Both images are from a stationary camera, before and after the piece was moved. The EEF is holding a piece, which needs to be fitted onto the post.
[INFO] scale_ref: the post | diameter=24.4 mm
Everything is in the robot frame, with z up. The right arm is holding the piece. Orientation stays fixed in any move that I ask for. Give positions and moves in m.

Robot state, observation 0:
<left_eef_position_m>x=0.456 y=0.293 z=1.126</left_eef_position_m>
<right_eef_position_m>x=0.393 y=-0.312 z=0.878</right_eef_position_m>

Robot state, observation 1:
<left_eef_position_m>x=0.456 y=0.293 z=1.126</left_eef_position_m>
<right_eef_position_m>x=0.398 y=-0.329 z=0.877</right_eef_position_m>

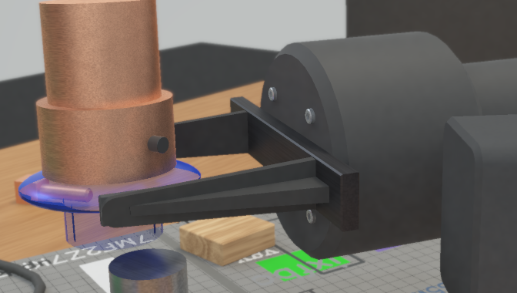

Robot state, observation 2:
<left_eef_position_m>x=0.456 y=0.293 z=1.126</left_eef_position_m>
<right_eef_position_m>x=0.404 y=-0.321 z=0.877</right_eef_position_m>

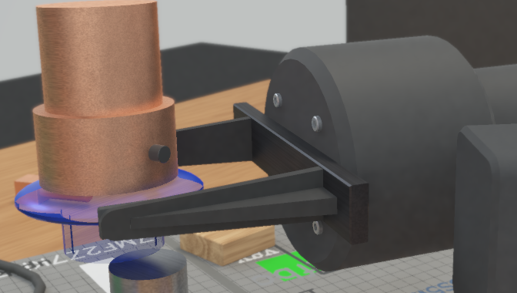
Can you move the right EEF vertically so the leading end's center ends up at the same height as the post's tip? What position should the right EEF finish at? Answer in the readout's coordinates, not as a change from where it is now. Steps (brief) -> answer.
Now at x=0.404 y=-0.321 z=0.877
Move by x=0.000 y=0.000 z=-0.005
x: 0.404 + 0.000 = 0.404
y: -0.321 + 0.000 = -0.321
z: 0.877 - 0.005 = 0.872
Answer: x=0.404 y=-0.321 z=0.872

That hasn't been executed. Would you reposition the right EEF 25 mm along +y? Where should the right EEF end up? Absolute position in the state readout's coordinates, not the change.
x=0.404 y=-0.296 z=0.877
